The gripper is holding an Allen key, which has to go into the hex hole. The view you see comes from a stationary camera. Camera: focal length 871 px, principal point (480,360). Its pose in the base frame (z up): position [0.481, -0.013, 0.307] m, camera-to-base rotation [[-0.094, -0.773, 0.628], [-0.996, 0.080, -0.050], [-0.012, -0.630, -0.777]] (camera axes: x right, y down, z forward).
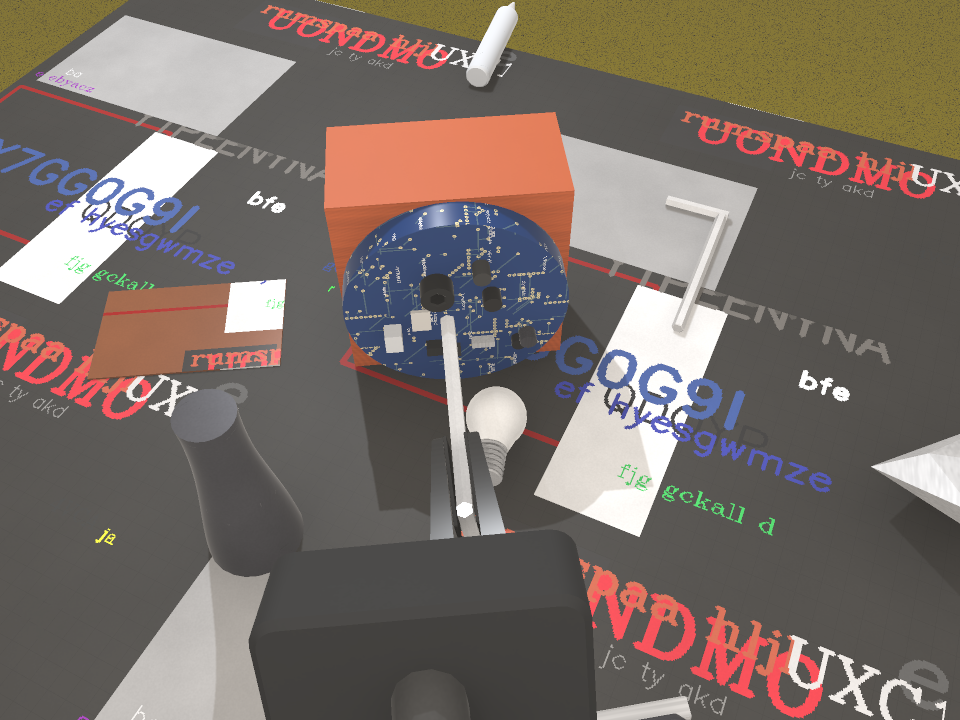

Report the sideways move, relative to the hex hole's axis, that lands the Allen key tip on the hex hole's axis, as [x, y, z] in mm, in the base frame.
[0.0, 3.1, 2.9]
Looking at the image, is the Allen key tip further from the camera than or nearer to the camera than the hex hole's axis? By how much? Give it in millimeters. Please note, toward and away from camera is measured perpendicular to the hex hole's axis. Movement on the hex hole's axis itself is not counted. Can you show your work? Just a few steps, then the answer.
Leading end at (447,319), hex hole at (437,300)
Gap along the axis ≈ 7.4 mm
Pushed straight in, it lands at (446,305)
Its miss has a component of 5.2 px further from the camera
Scale that way ≈ 1.77 px/mm
Offset = 5.2 / 1.77 = 2.9 mm
So: 2.9 mm further
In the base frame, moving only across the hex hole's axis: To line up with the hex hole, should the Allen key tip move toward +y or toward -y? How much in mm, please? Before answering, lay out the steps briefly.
Move to the right ≈ -3.1 mm, along [0.00, -1.00, 0.02]
Move further from the camera ≈ -2.9 mm, along [0.00, -0.02, -1.00]
y: -3.1 × -1.0 + -2.9 × -0.02 = 3.2 mm
So: 3.2 mm +y
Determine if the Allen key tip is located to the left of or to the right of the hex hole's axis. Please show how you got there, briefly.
Leading end at (447,319), hex hole at (437,300)
Gap along the axis ≈ 7.4 mm
Pushed straight in, it lands at (446,305)
Its miss has a component of 8.0 px to the right
Scale that way ≈ 2.59 px/mm
Offset = 8.0 / 2.59 = 3.1 mm
So: right
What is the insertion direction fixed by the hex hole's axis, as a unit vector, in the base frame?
[1.00, 0.00, 0.00]
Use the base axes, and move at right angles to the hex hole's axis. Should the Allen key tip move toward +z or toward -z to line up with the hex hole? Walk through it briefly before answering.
Move to the right ≈ -3.1 mm, along [0.00, -1.00, 0.02]
Move further from the camera ≈ -2.9 mm, along [0.00, -0.02, -1.00]
z: -3.1 × 0.02 + -2.9 × -1.0 = 2.8 mm
So: +z
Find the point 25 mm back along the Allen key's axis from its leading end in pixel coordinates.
(452,370)
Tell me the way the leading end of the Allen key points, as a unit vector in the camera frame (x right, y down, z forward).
[-0.09, -0.77, 0.63]
